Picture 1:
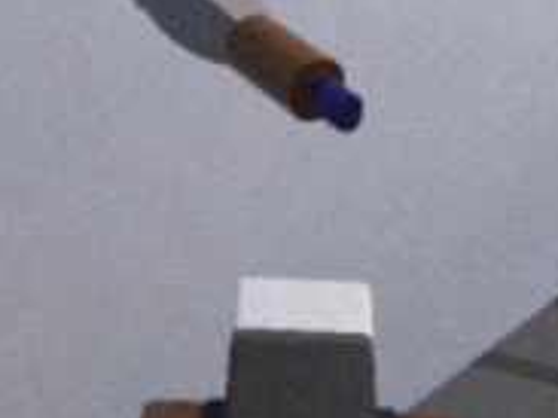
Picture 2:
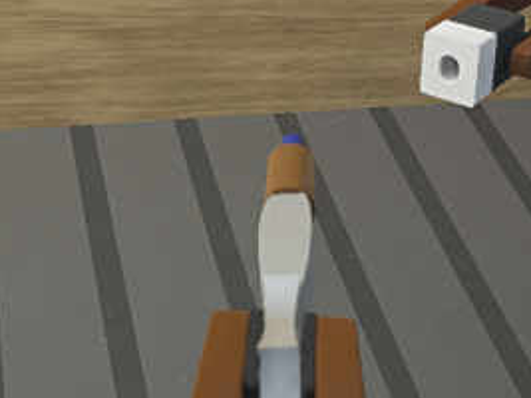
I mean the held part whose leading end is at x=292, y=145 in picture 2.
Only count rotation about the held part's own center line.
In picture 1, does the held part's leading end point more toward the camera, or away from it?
Toward
